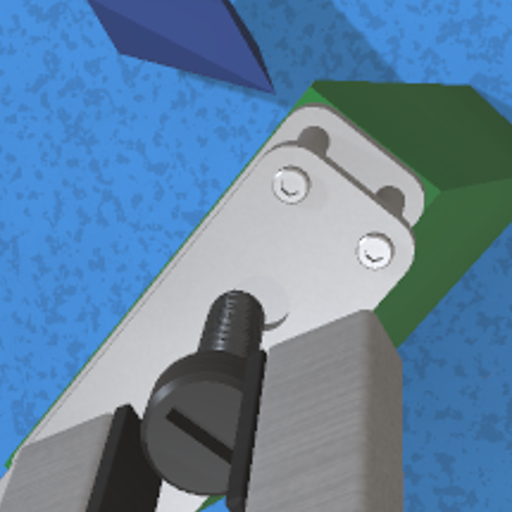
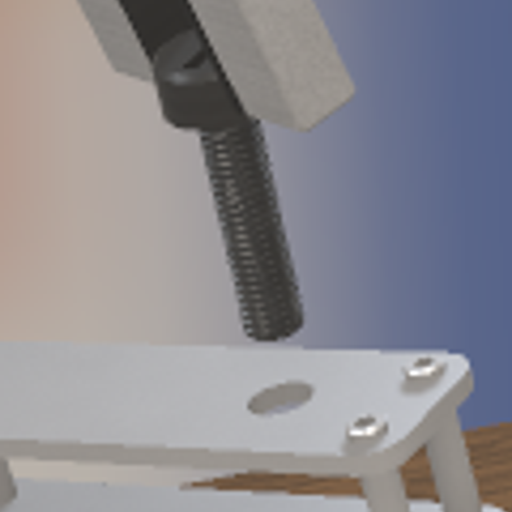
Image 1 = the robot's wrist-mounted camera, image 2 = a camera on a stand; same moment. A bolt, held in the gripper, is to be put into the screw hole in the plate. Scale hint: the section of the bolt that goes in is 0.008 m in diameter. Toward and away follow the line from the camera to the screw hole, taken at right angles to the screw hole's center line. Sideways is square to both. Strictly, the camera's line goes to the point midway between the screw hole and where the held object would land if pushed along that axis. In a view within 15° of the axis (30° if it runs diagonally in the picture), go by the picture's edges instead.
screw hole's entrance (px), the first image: (260, 303)
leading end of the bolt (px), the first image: (237, 315)
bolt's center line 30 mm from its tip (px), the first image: (215, 403)
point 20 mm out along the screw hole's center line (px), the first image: (233, 360)
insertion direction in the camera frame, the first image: [0.09, -0.30, 0.95]
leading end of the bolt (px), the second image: (274, 326)
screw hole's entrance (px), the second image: (280, 398)
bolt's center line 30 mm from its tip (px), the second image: (227, 118)
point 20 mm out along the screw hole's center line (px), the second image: (240, 259)
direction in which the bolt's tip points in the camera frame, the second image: [0.19, 0.84, 0.50]
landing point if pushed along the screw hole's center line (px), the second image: (293, 389)
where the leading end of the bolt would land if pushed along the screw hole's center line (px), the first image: (249, 291)
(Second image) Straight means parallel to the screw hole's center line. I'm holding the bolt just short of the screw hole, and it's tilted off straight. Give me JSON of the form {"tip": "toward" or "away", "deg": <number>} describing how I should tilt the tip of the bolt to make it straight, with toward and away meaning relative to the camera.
{"tip": "toward", "deg": 6.2}
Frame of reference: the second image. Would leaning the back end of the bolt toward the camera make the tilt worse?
Yes
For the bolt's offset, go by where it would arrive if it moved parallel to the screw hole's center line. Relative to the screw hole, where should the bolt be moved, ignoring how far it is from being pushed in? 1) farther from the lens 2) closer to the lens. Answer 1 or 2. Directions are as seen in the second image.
2
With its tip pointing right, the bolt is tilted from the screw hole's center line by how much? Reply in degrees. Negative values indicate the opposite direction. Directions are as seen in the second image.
-2.6
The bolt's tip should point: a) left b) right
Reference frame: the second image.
b
